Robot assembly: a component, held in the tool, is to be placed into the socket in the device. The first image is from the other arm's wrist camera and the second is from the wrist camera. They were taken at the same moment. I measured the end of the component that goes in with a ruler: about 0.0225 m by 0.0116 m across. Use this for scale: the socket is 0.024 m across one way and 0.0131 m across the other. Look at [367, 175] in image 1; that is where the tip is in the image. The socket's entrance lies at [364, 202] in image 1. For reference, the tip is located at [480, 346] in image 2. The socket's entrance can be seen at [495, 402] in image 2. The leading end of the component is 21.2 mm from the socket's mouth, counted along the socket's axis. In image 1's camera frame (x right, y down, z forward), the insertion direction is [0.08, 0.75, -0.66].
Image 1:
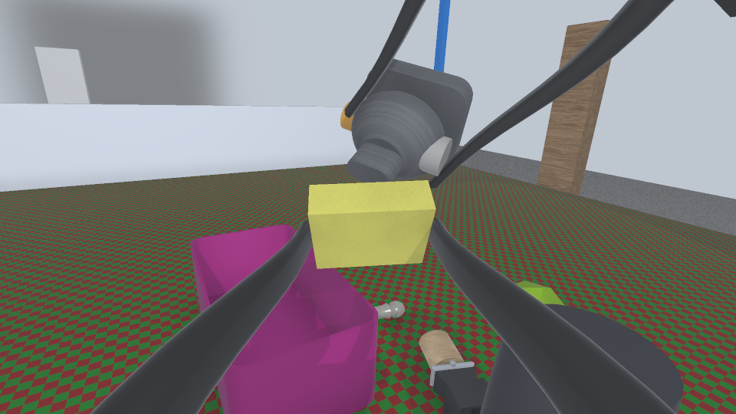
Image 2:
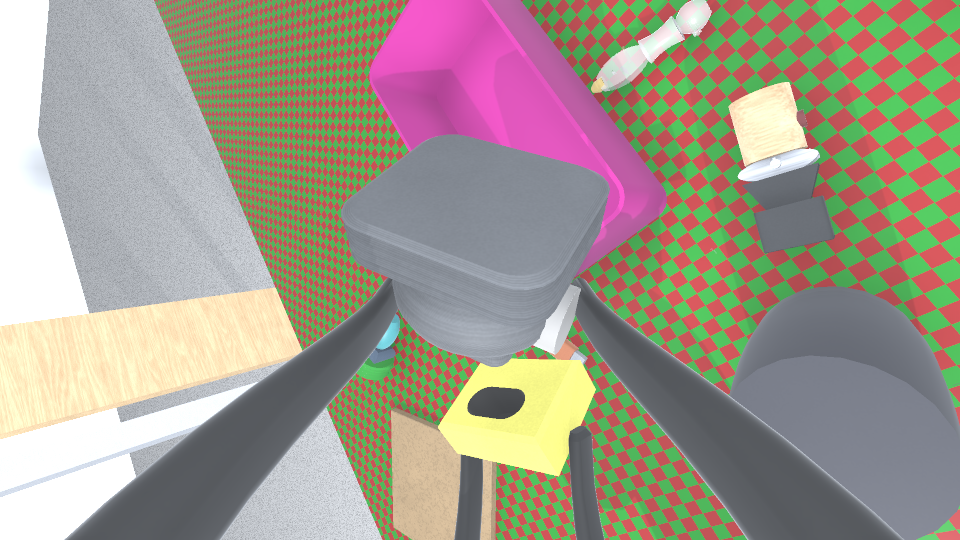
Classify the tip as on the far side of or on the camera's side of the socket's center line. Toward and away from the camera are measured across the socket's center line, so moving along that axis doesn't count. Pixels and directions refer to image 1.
far side
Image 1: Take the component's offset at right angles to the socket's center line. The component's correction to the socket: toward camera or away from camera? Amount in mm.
Toward camera, 5.5 mm.
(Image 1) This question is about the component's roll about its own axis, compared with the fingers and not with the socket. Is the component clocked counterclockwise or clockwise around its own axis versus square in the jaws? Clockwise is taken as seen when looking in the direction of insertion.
clockwise
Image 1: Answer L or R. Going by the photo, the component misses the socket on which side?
R
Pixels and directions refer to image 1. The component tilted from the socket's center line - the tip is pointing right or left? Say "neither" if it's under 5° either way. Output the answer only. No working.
left
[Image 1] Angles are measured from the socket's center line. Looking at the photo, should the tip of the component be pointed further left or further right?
It should be pointed further right.
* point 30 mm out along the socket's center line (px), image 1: [359, 153]
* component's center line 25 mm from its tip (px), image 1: [391, 144]
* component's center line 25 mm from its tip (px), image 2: [480, 294]
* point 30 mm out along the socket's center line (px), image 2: [452, 337]
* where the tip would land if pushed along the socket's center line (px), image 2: [509, 391]
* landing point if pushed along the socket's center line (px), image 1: [371, 210]
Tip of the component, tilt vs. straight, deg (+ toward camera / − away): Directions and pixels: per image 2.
-27.9°
